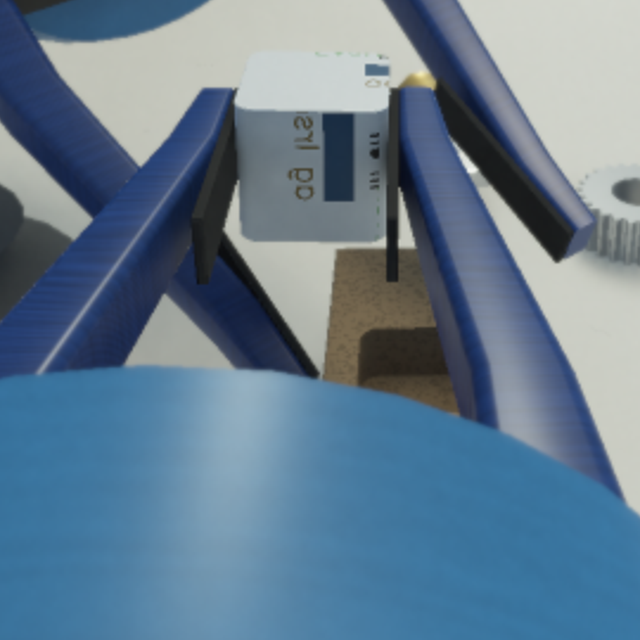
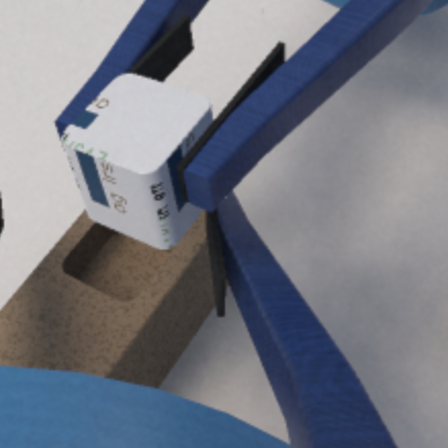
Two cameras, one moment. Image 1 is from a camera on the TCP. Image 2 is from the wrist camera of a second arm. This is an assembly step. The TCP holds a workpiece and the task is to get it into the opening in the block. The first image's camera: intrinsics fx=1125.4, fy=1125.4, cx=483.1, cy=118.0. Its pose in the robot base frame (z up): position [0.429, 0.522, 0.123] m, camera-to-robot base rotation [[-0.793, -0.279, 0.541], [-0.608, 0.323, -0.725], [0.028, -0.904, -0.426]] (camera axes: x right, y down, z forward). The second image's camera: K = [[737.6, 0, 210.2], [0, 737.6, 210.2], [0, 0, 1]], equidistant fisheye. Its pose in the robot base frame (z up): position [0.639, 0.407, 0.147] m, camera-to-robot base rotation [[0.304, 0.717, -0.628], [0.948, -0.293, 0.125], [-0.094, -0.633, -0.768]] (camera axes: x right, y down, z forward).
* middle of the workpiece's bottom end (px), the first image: (317, 205)
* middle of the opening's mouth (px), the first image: (425, 367)
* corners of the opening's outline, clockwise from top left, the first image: (359, 328), (489, 326), (498, 411), (354, 414)
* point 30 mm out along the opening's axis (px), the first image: (427, 212)
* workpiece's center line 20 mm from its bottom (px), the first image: (315, 88)
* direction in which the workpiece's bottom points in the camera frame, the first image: [-0.05, 0.90, 0.43]
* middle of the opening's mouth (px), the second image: (119, 253)
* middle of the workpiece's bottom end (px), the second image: (154, 196)
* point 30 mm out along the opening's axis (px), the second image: (92, 170)
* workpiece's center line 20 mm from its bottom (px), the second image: (136, 124)
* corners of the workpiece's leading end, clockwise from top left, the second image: (141, 146), (227, 178), (170, 254), (82, 215)
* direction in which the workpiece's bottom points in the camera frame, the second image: [0.11, 0.64, 0.76]
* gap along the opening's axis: 3.08 cm
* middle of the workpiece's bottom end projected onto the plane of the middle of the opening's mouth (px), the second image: (175, 282)
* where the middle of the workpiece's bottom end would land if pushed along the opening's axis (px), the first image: (324, 367)

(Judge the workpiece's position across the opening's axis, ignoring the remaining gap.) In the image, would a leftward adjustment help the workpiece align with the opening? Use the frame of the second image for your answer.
Yes

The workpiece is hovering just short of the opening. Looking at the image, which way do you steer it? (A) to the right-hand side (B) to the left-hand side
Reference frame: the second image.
B

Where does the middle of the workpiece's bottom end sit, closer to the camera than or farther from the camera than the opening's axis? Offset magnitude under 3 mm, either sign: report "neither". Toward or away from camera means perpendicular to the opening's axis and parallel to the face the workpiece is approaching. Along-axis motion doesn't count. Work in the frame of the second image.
closer

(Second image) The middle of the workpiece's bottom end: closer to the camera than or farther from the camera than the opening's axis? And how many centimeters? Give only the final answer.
closer, 1.29 cm

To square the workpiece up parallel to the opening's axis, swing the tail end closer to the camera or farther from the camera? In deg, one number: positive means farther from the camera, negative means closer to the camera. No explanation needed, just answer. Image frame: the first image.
0

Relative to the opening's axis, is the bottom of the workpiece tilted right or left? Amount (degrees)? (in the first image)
left, 1 degree
